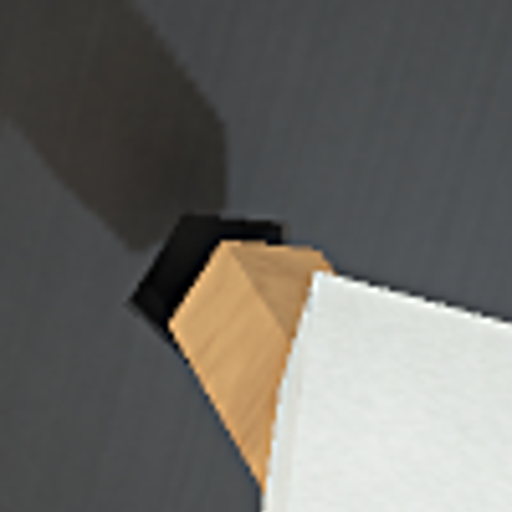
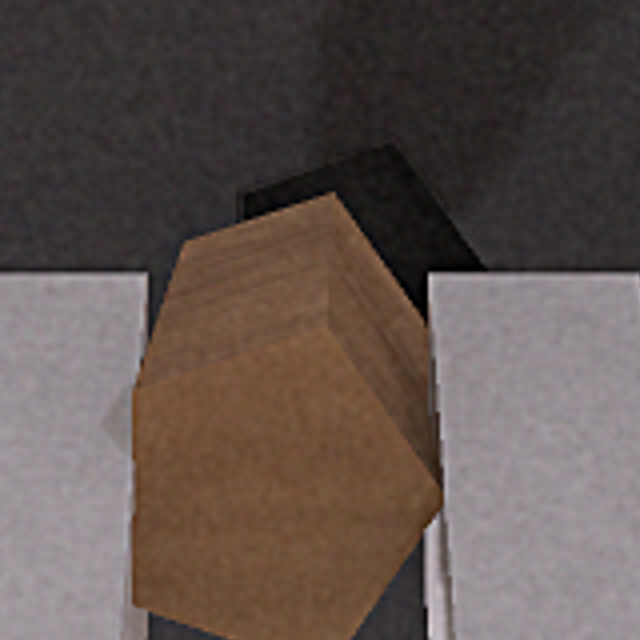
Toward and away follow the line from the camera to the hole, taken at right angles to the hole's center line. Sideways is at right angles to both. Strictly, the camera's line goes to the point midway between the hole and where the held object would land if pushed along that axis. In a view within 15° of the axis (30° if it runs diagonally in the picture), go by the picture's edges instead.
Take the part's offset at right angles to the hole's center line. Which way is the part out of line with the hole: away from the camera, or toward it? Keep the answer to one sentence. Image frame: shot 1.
It is out of line toward the camera.

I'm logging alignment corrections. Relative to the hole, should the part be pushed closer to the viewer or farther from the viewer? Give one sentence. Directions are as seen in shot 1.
It should be pushed farther from the viewer.

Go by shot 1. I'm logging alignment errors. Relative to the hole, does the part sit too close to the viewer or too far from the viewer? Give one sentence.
It sits too close to the viewer.
